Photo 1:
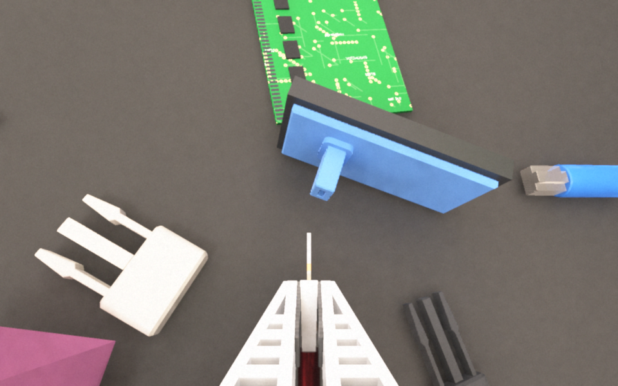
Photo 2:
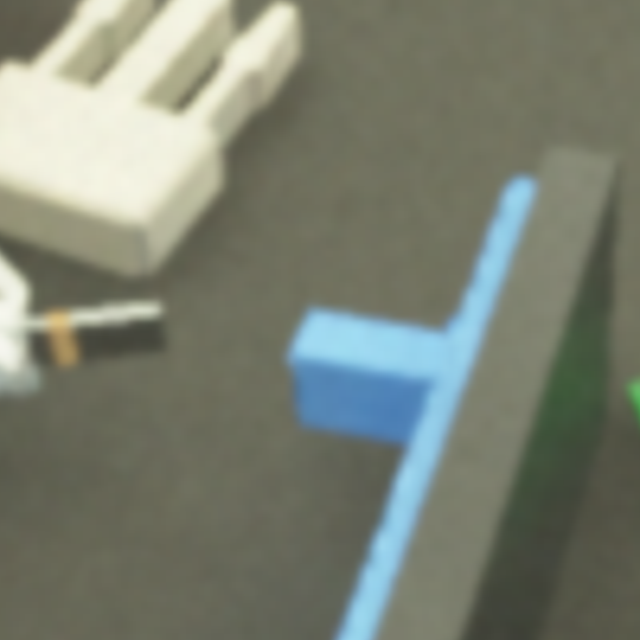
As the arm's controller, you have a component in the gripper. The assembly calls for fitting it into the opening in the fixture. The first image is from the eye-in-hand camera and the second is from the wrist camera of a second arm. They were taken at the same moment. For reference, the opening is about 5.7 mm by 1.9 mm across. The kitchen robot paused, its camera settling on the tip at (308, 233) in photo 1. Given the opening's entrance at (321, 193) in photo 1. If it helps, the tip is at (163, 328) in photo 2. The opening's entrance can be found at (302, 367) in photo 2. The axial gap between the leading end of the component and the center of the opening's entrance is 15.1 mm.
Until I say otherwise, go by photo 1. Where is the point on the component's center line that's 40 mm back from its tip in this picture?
(308, 370)
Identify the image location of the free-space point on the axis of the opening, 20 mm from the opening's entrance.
(303, 249)
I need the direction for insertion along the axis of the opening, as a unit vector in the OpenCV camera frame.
[0.30, -0.89, 0.35]
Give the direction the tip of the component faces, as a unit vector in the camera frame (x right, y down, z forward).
[0.00, -0.97, 0.23]
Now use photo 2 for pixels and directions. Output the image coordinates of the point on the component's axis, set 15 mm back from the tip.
(20, 345)
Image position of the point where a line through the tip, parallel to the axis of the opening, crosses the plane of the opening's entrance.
(301, 353)
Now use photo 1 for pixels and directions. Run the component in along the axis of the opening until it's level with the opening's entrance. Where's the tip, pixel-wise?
(322, 191)
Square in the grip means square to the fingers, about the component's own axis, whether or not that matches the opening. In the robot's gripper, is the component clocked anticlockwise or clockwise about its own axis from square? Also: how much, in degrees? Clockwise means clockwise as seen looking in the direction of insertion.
Unclear from this view: probably between 5.0° clockwise and 25.0° anticlockwise. A closer look or another angle would help.
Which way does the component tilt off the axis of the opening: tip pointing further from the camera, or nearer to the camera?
Nearer
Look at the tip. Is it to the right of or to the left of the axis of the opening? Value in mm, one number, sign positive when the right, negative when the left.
+0.2
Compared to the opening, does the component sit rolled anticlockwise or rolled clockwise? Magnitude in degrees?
Can't tell exactly from this view: somewhere between 4.0° anticlockwise and 34.0° anticlockwise. I'd look again from closer, or from another side.
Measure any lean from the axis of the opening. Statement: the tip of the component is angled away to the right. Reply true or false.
false
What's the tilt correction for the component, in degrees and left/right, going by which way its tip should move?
18.0° right
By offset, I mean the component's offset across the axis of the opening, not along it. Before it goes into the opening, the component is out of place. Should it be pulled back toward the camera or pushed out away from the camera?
Pushed out
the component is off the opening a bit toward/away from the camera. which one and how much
toward, 2.0 mm
